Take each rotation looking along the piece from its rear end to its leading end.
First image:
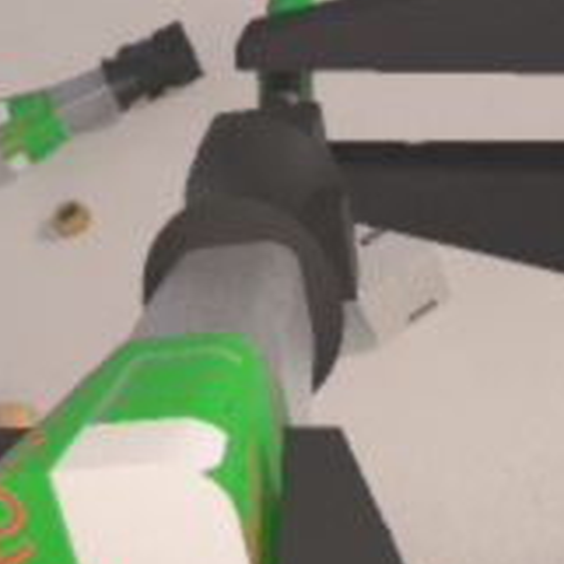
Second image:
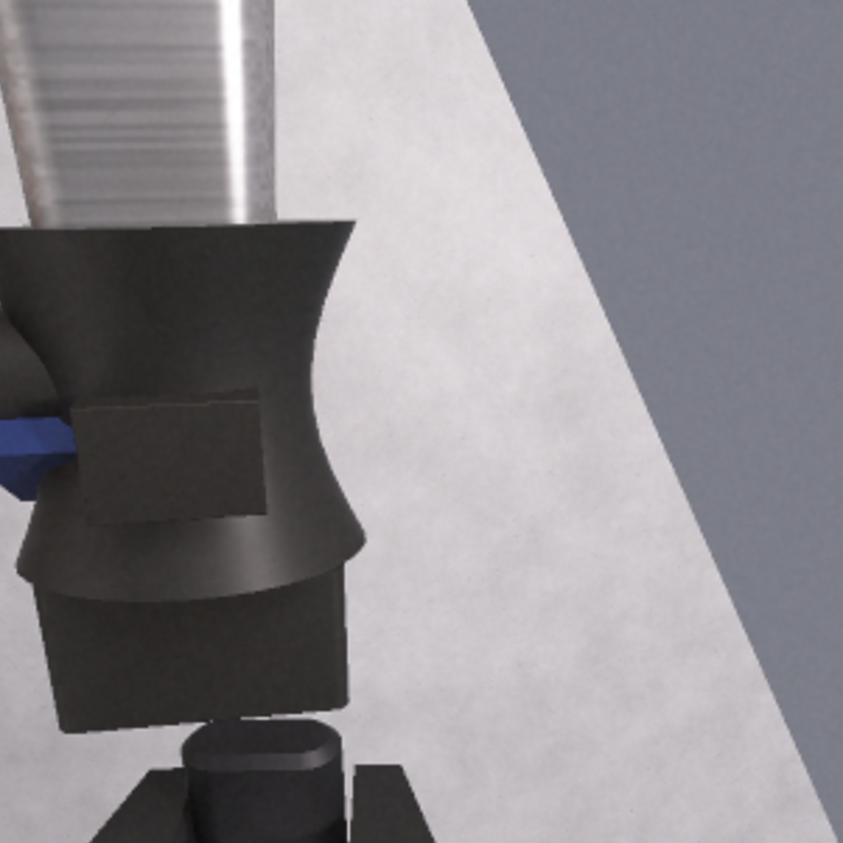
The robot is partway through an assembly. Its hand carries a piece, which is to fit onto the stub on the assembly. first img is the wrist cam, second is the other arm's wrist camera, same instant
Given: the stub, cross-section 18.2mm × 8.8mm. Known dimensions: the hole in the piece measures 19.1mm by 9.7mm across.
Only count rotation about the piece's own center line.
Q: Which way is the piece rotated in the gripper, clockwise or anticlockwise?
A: anticlockwise
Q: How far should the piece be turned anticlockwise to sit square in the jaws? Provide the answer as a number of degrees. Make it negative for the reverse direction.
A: -8.7
